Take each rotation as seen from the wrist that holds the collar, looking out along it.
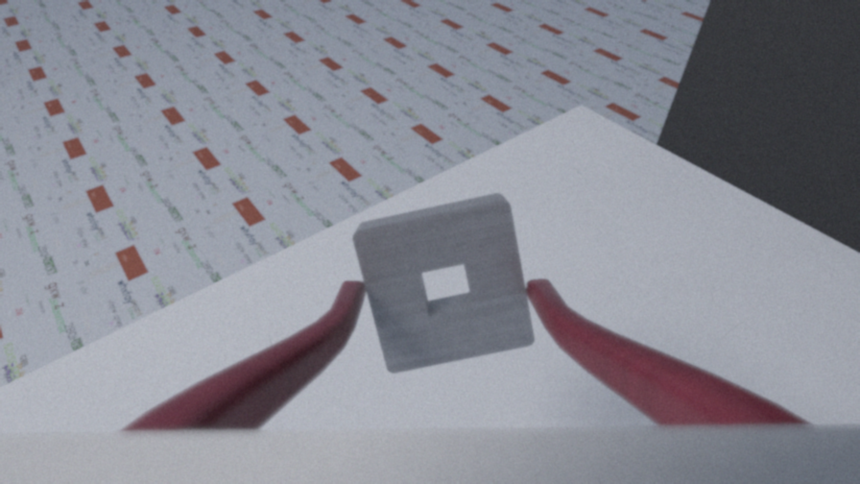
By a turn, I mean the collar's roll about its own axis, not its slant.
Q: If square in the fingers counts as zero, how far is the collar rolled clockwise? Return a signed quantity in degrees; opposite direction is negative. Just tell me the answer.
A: -12
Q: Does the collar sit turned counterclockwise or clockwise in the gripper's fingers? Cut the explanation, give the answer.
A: Counterclockwise
